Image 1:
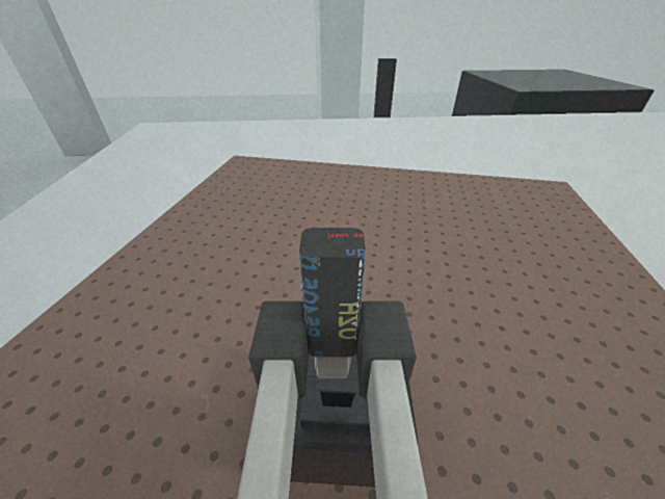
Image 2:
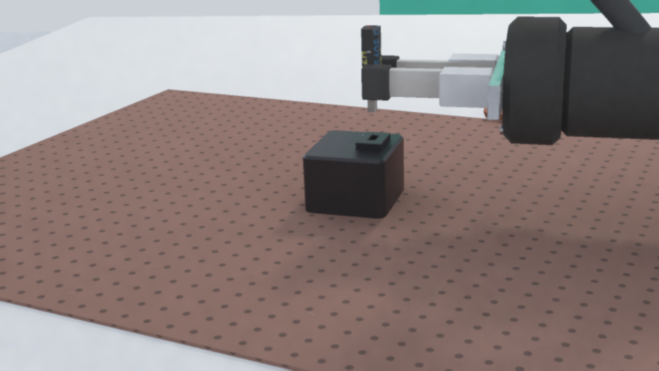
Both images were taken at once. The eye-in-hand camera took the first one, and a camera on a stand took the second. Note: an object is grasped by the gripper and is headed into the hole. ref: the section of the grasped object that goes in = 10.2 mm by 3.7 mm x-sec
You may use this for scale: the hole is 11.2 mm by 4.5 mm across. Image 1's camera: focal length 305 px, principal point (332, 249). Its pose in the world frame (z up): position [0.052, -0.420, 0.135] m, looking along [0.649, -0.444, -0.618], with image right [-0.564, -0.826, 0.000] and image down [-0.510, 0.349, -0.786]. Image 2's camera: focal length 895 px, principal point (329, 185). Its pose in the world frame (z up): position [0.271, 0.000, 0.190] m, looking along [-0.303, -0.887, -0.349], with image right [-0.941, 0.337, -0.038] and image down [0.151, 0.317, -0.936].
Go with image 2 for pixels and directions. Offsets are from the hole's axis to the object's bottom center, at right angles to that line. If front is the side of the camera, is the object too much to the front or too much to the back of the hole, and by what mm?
Too much to the front, 1 mm.
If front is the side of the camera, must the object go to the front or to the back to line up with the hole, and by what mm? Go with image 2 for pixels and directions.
To the back, 1 mm.
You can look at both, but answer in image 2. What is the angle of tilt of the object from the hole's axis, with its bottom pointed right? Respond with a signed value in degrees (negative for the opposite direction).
0
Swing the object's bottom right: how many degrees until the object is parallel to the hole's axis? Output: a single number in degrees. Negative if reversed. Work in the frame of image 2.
0
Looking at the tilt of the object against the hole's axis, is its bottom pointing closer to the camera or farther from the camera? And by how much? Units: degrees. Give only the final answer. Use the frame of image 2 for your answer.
0°
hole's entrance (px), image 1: (337, 398)
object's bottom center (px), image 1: (332, 372)
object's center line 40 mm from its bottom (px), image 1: (332, 266)
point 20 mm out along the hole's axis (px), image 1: (337, 363)
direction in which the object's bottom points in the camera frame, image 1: [0.00, 0.79, 0.62]
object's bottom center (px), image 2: (372, 110)
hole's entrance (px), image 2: (373, 137)
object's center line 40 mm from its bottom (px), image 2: (371, 38)
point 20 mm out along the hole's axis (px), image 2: (372, 103)
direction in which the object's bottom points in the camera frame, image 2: [0.04, 0.94, 0.35]
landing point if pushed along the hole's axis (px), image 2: (373, 138)
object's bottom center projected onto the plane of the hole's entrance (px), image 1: (332, 400)
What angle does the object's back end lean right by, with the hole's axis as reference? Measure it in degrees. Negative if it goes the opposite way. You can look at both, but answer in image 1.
0
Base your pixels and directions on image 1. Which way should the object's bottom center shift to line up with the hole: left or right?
right
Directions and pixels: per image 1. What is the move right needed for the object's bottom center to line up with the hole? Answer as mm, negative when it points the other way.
1
